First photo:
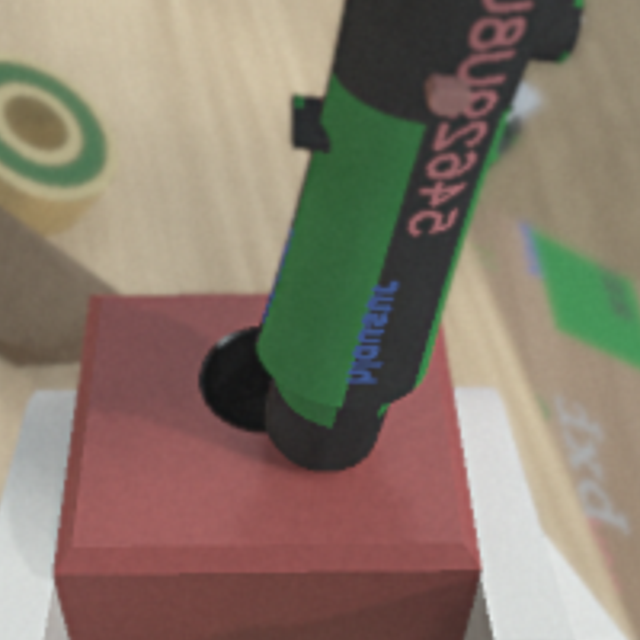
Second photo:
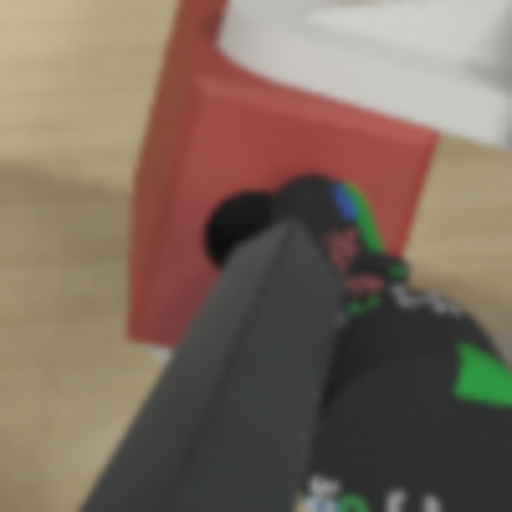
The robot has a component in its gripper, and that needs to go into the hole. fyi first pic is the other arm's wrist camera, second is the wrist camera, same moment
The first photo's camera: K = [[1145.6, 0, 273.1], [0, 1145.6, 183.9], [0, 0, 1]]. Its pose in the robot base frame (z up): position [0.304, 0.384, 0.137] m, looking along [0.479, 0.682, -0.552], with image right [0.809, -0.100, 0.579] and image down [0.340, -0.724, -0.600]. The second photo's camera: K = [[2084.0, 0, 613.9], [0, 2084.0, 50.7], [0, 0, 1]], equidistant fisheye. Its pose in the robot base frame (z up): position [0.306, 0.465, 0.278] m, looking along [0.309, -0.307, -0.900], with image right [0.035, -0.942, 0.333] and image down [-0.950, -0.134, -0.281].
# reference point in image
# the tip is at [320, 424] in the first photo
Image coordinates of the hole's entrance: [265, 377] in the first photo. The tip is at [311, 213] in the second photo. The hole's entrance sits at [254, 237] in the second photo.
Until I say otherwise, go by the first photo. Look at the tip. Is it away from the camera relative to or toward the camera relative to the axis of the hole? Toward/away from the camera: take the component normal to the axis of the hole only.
toward
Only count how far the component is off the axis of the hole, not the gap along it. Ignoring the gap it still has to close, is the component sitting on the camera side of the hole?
Yes
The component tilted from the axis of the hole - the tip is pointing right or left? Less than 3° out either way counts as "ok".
left
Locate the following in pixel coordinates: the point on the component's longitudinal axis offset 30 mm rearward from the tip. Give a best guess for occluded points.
[411, 118]
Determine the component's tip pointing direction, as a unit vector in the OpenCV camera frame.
[-0.14, 0.71, 0.69]
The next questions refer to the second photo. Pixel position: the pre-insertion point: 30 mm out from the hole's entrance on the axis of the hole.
[268, 373]
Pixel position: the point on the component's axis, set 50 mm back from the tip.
[387, 384]
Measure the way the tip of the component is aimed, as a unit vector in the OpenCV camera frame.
[-0.25, -0.18, 0.95]
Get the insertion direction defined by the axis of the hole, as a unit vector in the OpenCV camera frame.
[-0.20, -0.31, 0.93]
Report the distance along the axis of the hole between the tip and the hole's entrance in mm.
0.6 mm
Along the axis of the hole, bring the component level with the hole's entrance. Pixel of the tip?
[311, 211]
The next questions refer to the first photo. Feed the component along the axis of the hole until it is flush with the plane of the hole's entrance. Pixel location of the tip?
[320, 429]
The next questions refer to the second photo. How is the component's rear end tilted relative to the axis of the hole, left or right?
right
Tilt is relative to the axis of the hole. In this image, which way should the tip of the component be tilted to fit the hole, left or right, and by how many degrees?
Right, 4 degrees
